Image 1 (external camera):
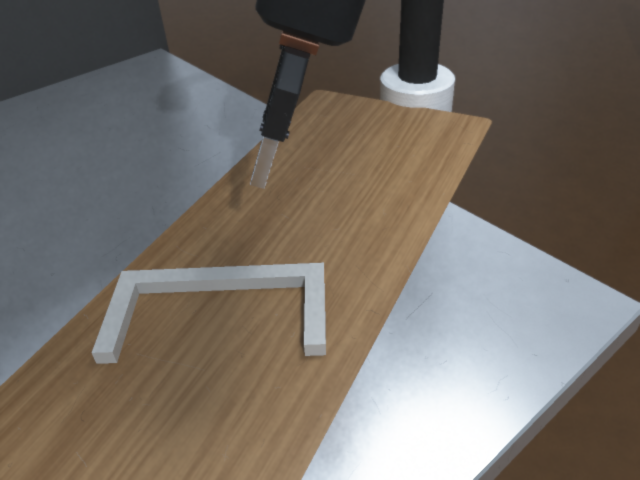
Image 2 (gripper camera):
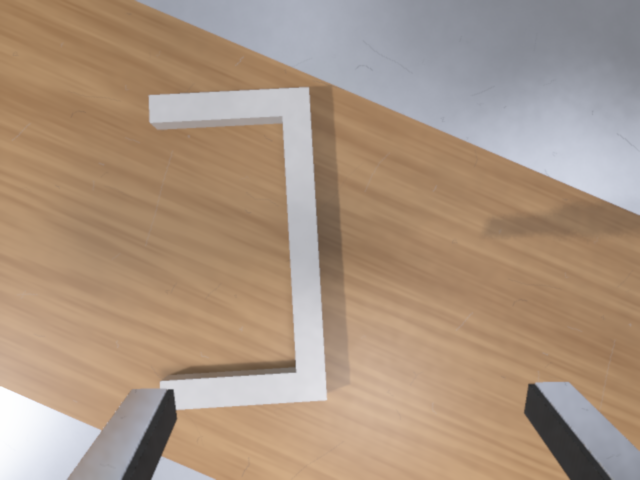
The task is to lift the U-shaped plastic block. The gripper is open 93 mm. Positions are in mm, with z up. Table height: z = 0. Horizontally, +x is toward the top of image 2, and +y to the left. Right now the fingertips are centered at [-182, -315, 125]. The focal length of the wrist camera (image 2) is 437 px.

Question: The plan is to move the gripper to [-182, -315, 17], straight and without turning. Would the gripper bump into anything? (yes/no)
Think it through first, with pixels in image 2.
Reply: Path of the gripper's tip: [351, 400] to [333, 333]
Height above the table: 125 mm to 17 mm
Nothing is in the way.
Answer: no

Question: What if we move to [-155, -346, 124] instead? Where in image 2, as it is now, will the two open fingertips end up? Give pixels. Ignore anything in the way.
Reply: [291, 302] and [632, 298]

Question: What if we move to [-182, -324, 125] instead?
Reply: [210, 403] and [558, 397]

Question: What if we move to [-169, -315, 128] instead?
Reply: [173, 355] and [529, 350]
